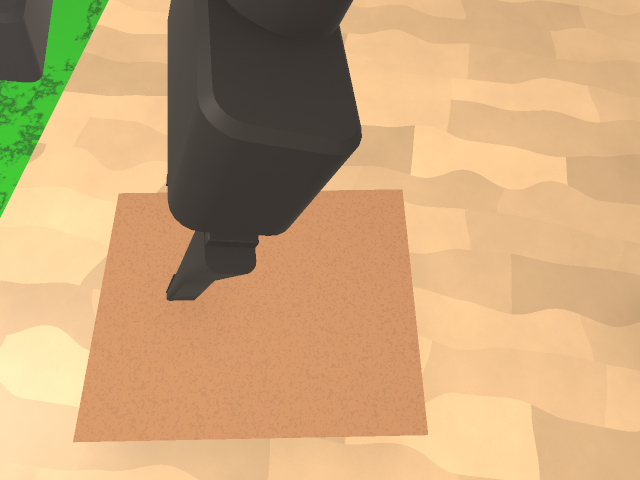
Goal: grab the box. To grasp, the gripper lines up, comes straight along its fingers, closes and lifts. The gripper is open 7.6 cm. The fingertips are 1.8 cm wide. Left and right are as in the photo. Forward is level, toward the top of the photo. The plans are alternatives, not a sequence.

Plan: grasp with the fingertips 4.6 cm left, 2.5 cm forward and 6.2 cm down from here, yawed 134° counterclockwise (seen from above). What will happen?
It slips out as the fingers close.

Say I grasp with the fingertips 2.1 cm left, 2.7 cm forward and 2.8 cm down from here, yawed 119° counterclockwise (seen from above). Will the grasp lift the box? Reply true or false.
false
